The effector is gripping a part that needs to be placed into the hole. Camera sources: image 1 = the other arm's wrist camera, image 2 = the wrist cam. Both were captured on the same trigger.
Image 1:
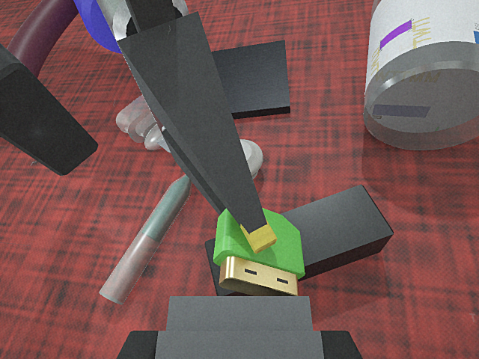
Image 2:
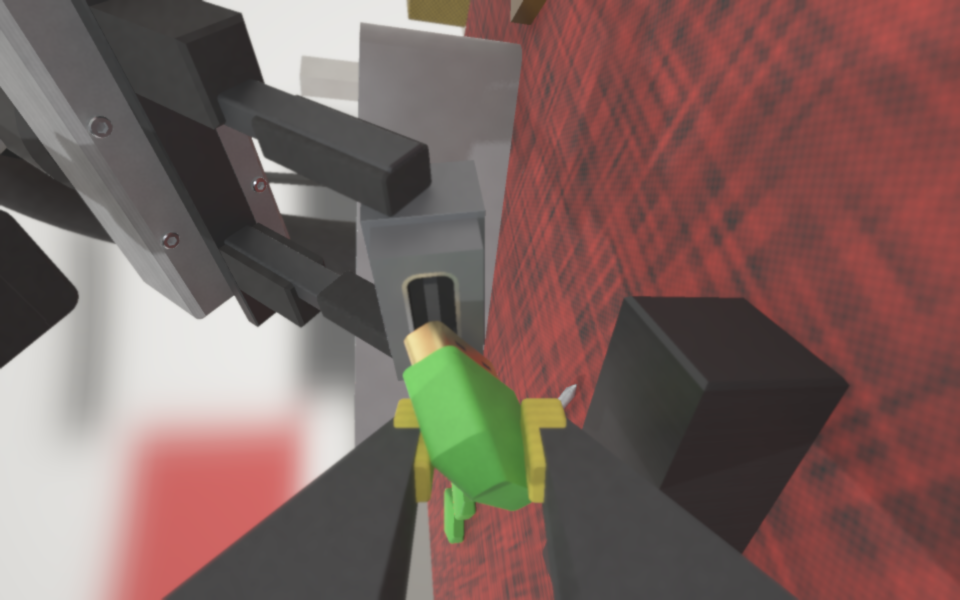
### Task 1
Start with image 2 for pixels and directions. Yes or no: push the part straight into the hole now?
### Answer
No. Tilt the part's rear end 13° left and 3° closer to the camera, pivoting on its leading end. Turn it 28° clockwise, as seen from its rear end. Shift the part 2.6 mm left and 6.4 mm closer to the camera. Then guide it straight in.

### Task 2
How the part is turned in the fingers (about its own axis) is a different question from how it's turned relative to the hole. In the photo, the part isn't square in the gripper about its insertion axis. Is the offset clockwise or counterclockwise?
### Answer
Counterclockwise

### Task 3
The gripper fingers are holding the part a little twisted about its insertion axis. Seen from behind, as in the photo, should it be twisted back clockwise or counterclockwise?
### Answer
Clockwise
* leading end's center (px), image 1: (260, 292)
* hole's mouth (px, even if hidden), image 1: (239, 300)
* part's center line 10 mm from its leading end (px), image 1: (260, 261)
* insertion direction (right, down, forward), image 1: [0.00, 0.86, -0.50]
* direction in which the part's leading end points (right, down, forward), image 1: [-0.04, 0.73, -0.68]
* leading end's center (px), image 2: (451, 353)
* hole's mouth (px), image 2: (434, 323)
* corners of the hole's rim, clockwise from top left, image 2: (405, 278), (453, 273), (459, 360), (419, 364)
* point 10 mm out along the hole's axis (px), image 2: (439, 366)
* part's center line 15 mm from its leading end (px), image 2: (478, 418)
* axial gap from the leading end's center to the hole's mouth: 2.8 mm
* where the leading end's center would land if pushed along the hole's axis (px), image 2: (450, 342)
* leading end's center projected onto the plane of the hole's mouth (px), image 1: (260, 302)

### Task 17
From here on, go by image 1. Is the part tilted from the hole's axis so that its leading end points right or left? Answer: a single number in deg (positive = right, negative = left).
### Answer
-2

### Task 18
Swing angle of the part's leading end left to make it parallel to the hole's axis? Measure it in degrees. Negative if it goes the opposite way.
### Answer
-2
